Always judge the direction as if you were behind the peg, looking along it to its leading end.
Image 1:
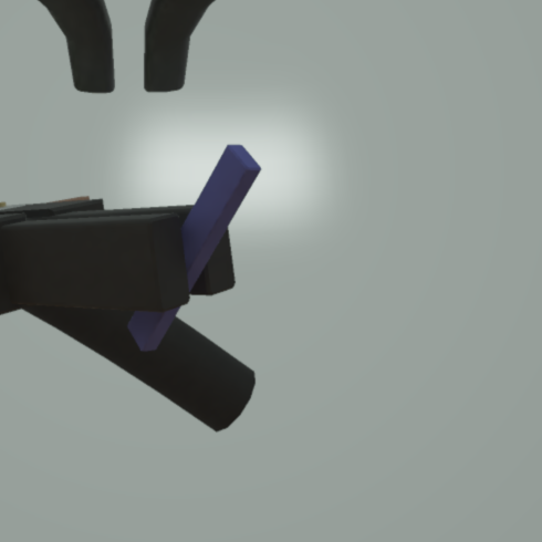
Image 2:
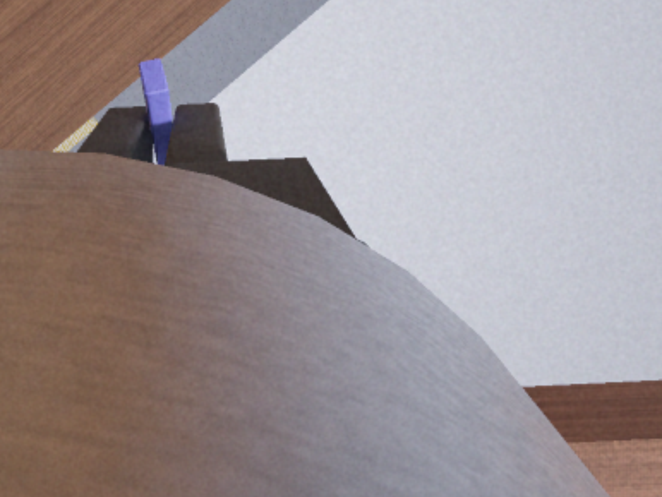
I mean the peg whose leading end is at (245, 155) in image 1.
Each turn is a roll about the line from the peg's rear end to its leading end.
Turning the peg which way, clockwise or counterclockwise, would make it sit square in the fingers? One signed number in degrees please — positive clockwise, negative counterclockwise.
12
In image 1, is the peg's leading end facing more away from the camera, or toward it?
Toward
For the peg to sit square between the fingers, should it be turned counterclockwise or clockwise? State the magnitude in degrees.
Clockwise, 12 degrees
